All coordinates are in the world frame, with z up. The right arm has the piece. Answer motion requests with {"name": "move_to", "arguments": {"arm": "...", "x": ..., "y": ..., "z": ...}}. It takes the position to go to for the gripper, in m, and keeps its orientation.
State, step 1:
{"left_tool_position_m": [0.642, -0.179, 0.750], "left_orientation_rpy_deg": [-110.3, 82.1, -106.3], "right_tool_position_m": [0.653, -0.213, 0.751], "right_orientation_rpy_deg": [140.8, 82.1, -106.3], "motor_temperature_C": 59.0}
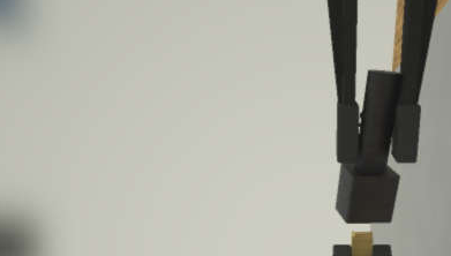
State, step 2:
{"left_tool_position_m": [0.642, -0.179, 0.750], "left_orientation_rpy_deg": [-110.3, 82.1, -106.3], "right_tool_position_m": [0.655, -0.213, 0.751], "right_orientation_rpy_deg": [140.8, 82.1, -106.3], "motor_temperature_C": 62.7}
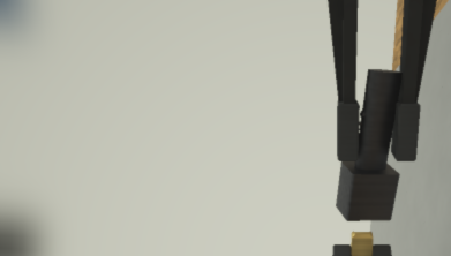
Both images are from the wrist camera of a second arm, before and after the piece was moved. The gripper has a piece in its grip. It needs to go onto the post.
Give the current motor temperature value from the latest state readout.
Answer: 62.7 C
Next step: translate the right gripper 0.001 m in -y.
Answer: {"name": "move_to", "arguments": {"arm": "right", "x": 0.655, "y": -0.214, "z": 0.751}}
